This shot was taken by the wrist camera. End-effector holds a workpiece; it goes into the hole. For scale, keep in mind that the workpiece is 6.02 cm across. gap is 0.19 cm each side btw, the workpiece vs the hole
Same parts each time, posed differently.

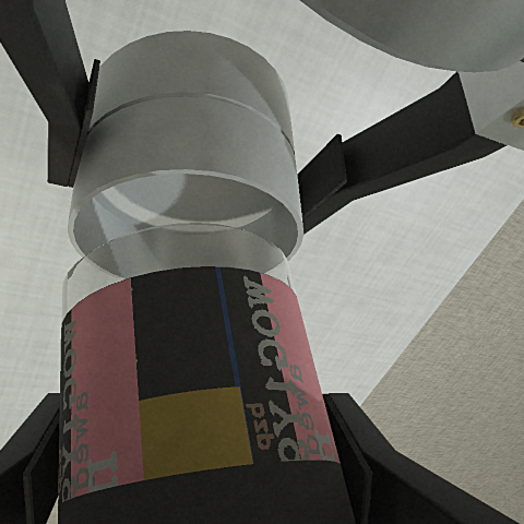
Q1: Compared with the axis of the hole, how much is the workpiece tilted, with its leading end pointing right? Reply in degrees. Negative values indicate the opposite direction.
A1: -7
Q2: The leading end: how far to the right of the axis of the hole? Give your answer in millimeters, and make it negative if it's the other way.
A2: -2.3
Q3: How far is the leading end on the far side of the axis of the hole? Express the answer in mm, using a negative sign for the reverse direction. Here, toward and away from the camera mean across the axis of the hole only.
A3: -2.6
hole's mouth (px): (186, 242)
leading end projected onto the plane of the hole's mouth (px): (178, 238)

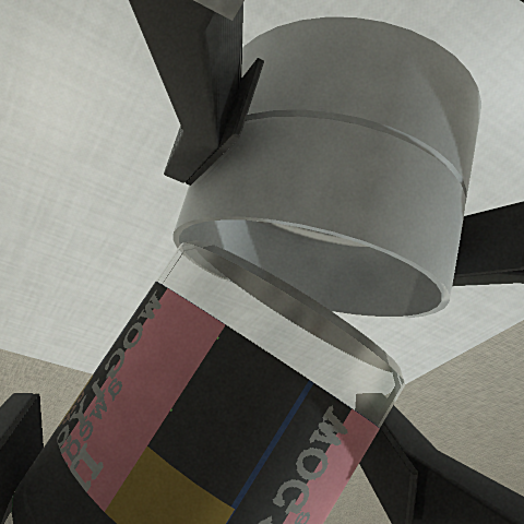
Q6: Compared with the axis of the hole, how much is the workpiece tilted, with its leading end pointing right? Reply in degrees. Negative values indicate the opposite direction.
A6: 18
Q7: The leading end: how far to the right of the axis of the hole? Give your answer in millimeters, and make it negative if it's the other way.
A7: -0.8
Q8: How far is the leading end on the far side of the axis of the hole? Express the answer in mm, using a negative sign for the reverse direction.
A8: -2.7
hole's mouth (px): (301, 275)
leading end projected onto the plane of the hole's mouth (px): (298, 272)

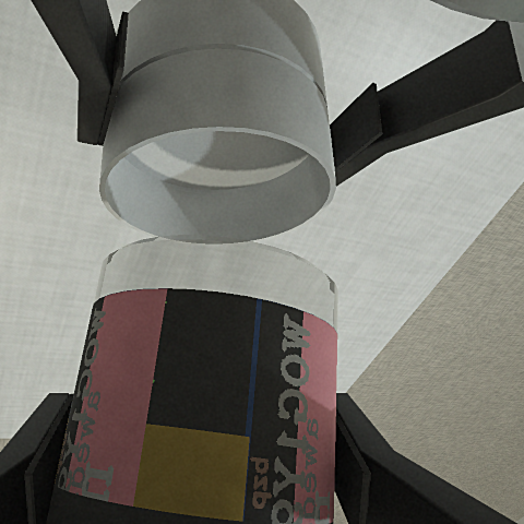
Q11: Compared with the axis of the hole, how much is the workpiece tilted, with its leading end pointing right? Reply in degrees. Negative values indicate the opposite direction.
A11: 7
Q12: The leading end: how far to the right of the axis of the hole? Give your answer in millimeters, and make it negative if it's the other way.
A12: 0.2
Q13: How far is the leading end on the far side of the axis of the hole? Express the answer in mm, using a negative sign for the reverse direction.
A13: -5.0
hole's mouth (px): (217, 199)
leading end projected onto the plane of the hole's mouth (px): (217, 190)

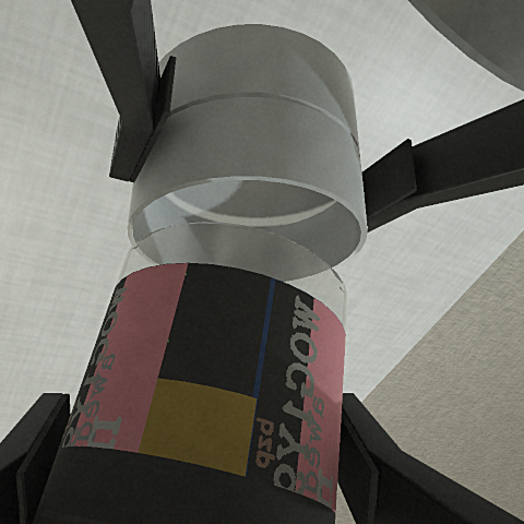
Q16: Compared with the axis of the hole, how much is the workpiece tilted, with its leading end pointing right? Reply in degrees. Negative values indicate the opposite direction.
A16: 8
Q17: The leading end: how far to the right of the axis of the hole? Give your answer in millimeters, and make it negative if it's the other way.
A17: -2.8
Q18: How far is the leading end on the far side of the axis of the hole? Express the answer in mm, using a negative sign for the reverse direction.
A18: -1.5
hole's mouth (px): (244, 243)
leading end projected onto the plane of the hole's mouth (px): (234, 240)

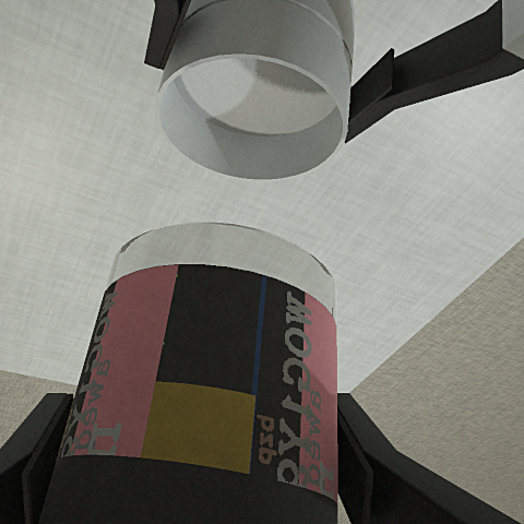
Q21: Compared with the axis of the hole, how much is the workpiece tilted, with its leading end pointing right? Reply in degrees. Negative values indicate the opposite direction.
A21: -1
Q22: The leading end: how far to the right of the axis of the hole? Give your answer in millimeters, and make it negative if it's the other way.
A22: 0.1
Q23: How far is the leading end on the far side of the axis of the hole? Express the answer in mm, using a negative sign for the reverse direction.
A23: -15.1
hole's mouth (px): (248, 129)
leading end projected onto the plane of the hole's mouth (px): (253, 99)

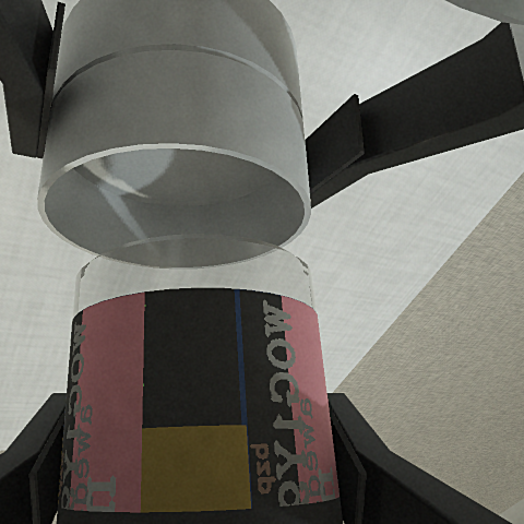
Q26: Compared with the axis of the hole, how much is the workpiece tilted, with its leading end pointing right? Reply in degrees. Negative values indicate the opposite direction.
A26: -2
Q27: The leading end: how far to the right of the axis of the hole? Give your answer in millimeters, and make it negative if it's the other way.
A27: 4.9
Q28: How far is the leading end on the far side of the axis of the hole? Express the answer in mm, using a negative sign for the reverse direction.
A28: 8.8
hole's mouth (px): (176, 222)
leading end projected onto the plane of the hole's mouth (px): (195, 237)
